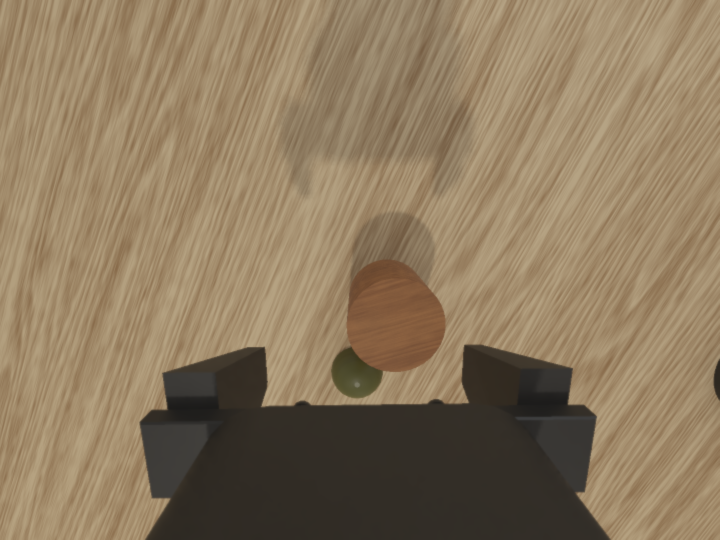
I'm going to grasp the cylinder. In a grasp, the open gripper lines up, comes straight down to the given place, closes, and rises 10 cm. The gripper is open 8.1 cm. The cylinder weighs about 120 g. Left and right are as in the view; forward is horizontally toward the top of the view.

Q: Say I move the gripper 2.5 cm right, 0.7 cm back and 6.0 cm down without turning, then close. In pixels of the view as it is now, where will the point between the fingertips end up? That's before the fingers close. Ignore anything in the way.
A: (404, 326)

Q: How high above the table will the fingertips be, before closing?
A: 7.5 cm

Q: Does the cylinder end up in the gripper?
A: No
